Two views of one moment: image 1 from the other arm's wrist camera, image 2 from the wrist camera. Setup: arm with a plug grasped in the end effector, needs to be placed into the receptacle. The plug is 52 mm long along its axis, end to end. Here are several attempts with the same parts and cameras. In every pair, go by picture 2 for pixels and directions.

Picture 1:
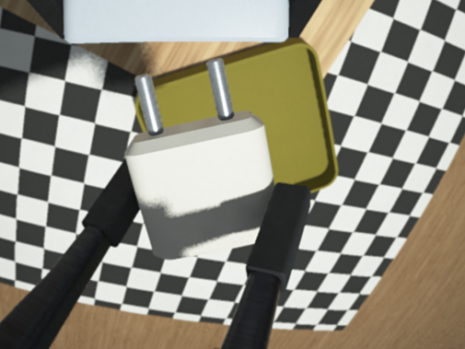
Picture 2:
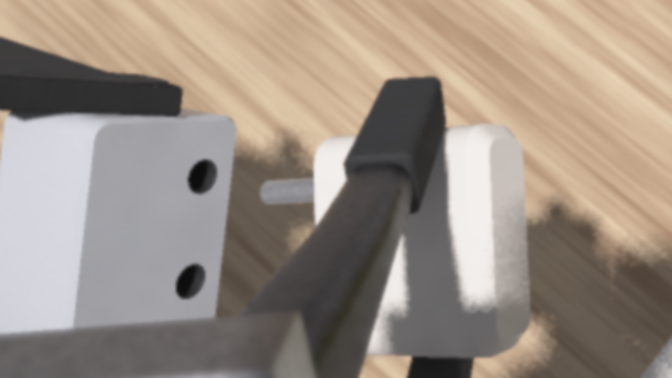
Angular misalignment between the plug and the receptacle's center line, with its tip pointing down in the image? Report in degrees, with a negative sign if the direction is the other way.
+11
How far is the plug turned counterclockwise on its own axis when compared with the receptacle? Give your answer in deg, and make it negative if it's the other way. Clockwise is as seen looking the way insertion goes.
-2
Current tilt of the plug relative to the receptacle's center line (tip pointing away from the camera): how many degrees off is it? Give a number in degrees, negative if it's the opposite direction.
+7
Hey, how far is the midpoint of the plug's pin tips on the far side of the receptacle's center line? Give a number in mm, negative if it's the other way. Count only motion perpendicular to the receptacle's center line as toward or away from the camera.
+8

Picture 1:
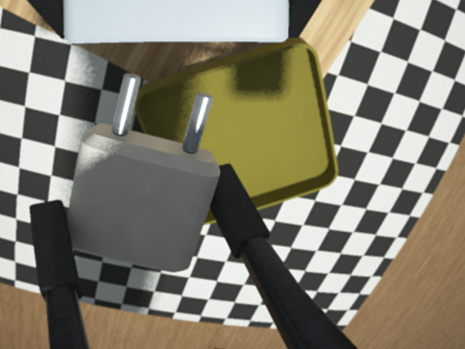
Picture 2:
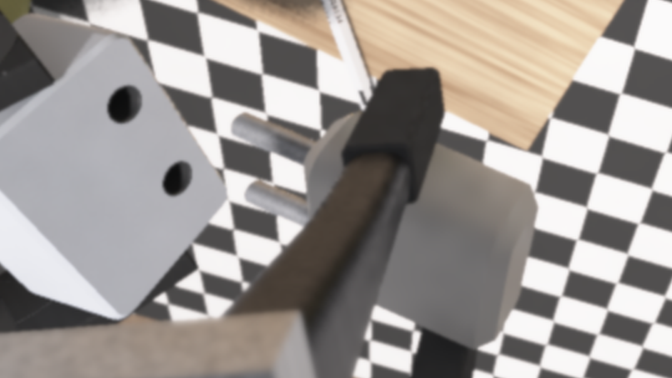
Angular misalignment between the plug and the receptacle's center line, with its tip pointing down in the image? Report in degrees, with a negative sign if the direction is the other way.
-9
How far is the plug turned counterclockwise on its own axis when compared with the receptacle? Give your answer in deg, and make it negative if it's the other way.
-3
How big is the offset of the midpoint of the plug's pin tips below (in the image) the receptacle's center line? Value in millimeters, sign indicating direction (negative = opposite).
-1
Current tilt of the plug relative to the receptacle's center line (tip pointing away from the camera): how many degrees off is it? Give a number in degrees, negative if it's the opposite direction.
-13
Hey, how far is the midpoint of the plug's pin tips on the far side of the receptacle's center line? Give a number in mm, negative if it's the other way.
+6

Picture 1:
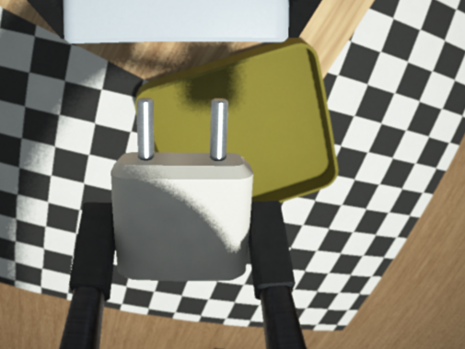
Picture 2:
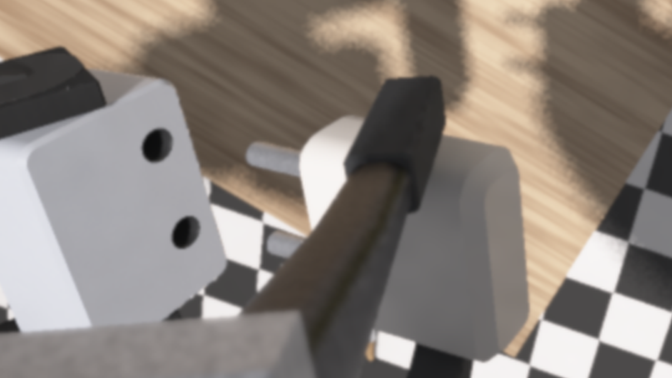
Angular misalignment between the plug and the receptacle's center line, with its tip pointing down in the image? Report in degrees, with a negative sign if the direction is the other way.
-2
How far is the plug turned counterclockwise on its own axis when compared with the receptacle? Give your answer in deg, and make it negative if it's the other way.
-2
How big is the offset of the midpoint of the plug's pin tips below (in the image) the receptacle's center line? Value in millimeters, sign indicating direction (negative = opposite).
-2
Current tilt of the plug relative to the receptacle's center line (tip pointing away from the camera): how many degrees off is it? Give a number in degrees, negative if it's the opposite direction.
+1
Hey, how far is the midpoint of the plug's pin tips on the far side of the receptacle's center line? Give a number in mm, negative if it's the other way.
+4

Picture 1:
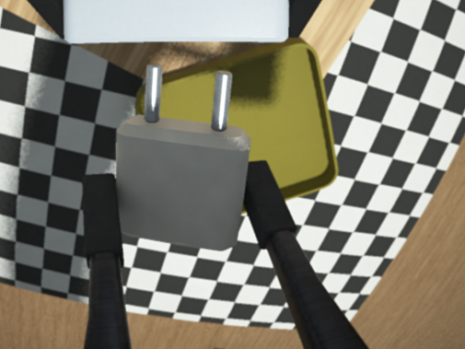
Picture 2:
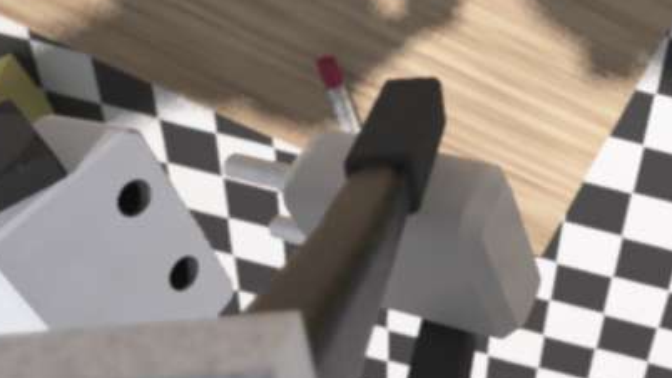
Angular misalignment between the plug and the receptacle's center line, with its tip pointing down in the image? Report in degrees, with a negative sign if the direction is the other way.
-3
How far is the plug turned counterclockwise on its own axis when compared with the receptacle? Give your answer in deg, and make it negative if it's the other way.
+9
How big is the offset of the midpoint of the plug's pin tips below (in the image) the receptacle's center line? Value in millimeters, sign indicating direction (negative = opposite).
-10
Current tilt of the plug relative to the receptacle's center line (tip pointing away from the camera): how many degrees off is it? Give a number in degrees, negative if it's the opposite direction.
-4
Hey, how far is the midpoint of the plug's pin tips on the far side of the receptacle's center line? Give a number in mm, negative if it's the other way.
+7

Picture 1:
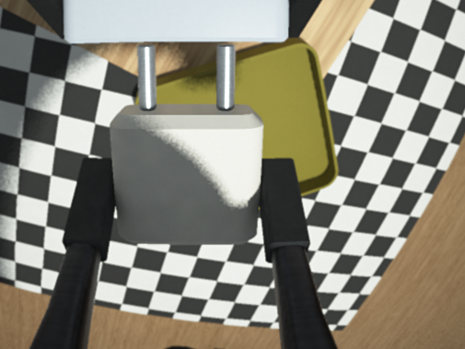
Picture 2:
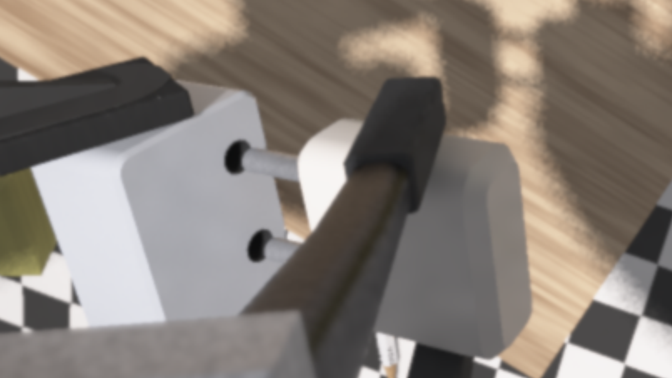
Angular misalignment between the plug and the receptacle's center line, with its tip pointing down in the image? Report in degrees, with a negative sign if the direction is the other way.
0
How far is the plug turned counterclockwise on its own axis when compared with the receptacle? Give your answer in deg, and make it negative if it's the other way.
0
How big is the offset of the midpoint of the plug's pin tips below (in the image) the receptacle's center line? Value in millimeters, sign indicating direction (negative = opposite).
0
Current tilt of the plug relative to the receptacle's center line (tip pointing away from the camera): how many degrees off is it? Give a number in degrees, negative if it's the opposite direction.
0
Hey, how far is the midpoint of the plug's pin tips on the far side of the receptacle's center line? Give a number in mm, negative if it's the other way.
0
